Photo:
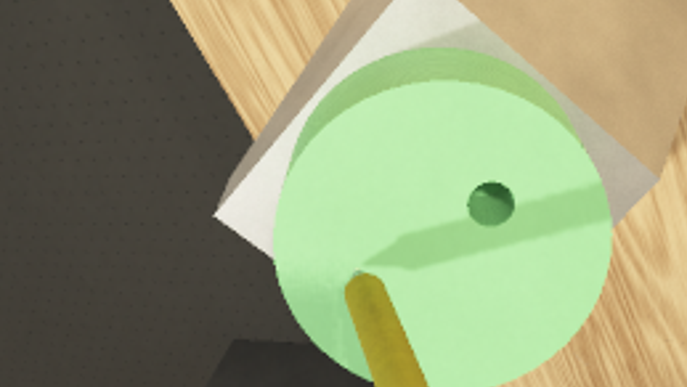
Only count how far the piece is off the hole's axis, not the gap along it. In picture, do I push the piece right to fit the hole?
Yes

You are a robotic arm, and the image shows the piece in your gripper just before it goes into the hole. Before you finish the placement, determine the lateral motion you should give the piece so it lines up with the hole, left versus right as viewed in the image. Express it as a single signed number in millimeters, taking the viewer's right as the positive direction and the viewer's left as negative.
+35.6 mm

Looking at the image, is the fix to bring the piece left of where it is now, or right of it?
The fix is to bring it right.

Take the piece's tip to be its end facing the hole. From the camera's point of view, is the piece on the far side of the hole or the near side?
The far side

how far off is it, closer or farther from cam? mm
farther, 14.9 mm

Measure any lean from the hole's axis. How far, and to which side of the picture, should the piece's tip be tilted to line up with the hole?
10° to the right

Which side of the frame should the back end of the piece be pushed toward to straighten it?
Left

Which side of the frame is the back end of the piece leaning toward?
Right
